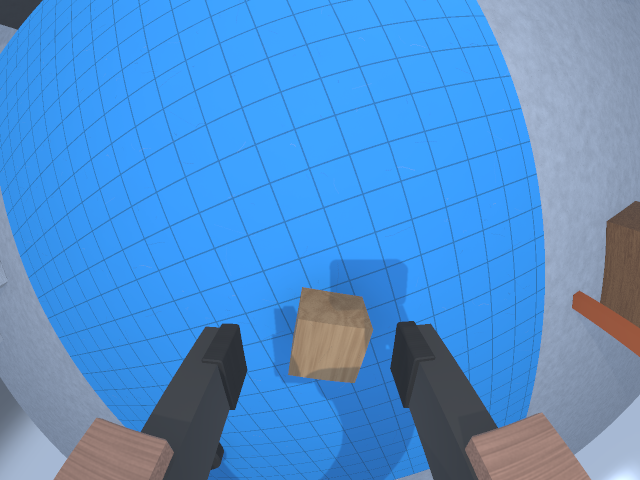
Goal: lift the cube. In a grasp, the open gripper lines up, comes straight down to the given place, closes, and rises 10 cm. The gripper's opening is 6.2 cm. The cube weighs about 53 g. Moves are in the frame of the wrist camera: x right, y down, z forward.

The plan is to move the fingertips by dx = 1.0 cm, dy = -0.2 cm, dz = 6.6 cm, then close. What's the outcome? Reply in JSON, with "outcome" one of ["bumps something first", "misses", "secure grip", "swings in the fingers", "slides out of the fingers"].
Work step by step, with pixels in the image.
Open fingertips: (285, 307) and (381, 305)
Their height above the table: 2.6 cm
Way in: clear.
The fingers overlap it by 1.9 cm from their tips.
Width at the pads: 4.6 cm
Once gripped, the pads press on it about 5° from head-on.
Weight: about 53 g
Center of mass: (327, 334), 2.0 cm horizontally from the middle of where it's gripped
The pads can hold that.
Answer: {"outcome": "secure grip"}

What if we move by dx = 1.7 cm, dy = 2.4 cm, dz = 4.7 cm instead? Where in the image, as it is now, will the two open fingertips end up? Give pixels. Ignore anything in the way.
(295, 357) and (398, 353)

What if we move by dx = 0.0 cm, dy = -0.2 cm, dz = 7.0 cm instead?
(271, 305) and (366, 304)

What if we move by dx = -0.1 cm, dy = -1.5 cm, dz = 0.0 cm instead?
(240, 314) and (393, 312)

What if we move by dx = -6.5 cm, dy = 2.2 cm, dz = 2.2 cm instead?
(151, 356) and (252, 369)

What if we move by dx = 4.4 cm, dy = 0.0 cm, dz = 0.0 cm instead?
(351, 351) and (483, 336)

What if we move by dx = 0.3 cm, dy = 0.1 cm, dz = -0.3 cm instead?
(249, 354) and (401, 351)

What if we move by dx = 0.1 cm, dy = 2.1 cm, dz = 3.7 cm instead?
(264, 358) and (375, 357)
